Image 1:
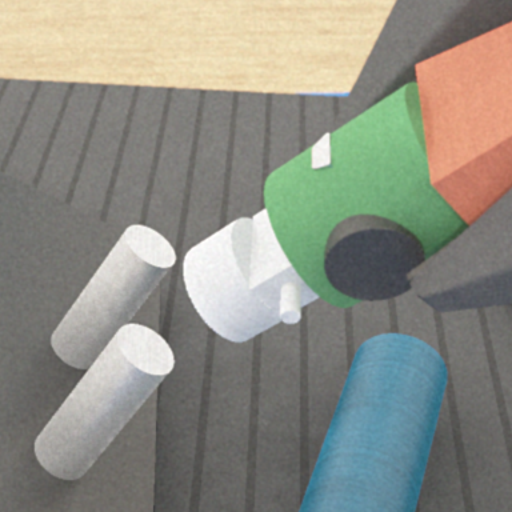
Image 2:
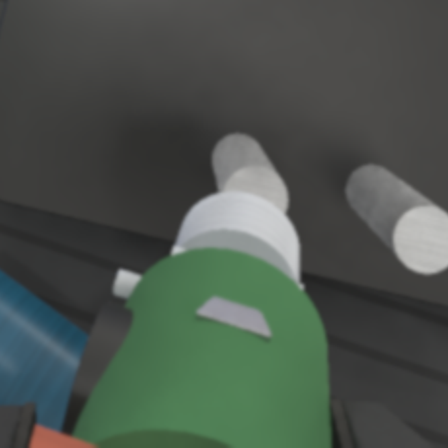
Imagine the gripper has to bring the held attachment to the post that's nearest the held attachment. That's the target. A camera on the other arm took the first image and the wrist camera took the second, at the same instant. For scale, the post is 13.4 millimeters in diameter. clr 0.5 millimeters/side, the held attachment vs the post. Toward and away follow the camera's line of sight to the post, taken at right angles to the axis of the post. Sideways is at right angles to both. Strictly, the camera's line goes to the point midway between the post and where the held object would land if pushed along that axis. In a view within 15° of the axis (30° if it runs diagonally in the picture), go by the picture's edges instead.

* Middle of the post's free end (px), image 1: (145, 349)
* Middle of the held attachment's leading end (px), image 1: (219, 294)
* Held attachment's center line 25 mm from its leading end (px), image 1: (324, 231)
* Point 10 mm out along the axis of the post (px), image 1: (171, 317)
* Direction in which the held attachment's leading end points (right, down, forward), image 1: [-0.73, 0.43, 0.52]
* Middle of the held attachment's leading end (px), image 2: (238, 246)
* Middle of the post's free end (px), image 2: (255, 199)
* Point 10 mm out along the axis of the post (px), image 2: (261, 214)
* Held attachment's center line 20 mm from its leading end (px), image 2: (224, 328)
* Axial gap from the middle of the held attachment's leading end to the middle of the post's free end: 23 mm
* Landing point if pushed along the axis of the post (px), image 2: (227, 206)
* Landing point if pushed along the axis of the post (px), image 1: (156, 371)
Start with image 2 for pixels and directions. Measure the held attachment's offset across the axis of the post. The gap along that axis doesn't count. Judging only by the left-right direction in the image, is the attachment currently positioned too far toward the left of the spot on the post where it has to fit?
Yes
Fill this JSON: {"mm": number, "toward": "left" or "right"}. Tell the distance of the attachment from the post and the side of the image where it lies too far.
{"mm": 6, "toward": "left"}
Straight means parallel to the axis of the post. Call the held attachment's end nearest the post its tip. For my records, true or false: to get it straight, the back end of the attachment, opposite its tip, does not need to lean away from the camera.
True
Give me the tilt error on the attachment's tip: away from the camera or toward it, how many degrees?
Toward the camera, 9°
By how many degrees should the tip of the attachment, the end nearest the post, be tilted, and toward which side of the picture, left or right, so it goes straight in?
15° to the left
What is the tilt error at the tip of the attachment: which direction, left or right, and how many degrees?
Right, 15°
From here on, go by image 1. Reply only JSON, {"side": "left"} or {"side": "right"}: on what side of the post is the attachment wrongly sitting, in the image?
{"side": "right"}
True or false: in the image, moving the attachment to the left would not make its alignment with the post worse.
True
